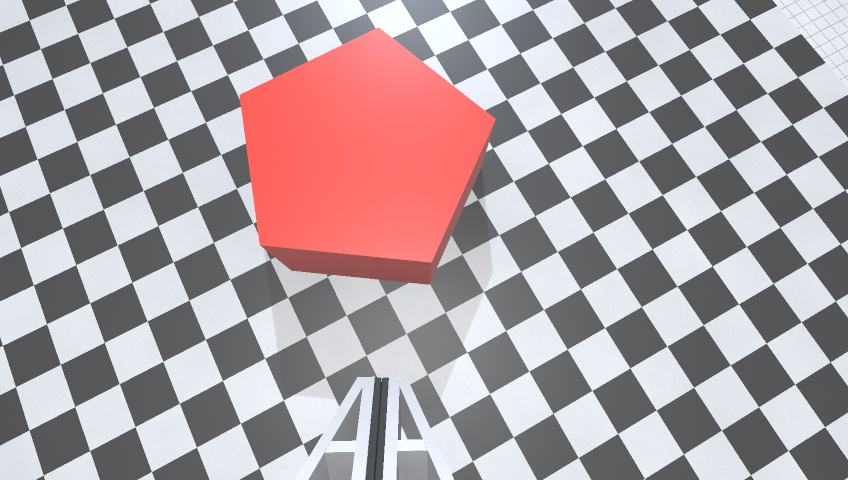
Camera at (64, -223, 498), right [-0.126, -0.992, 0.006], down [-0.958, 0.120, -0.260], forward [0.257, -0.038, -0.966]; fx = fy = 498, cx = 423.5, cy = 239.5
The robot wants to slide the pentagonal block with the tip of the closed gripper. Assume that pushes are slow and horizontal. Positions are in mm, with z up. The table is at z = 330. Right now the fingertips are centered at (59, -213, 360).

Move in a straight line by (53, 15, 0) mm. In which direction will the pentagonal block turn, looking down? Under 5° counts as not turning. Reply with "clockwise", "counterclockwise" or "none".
clockwise

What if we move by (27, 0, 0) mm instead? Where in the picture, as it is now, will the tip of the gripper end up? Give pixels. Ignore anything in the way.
(373, 293)

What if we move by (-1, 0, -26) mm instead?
(389, 396)

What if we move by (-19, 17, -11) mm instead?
(330, 473)

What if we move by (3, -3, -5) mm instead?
(395, 381)

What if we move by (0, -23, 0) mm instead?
(470, 384)
